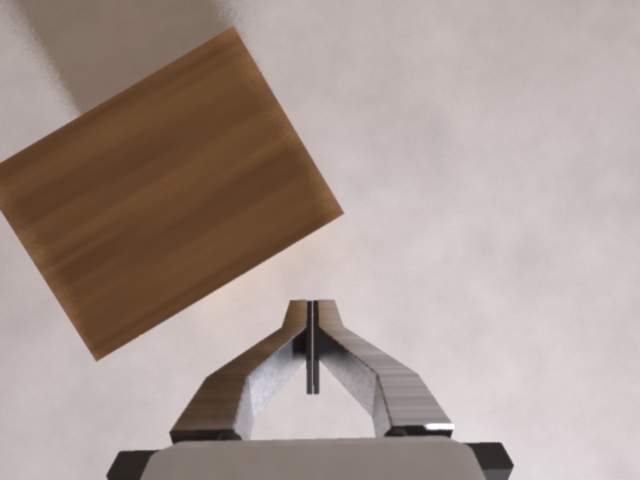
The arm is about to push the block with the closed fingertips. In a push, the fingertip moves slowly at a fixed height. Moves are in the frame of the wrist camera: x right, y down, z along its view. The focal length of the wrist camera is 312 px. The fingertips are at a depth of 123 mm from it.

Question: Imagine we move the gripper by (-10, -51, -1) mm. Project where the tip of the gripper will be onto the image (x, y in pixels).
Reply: (287, 186)

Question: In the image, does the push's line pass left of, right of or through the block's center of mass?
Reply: Right of it

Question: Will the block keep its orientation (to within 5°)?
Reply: No
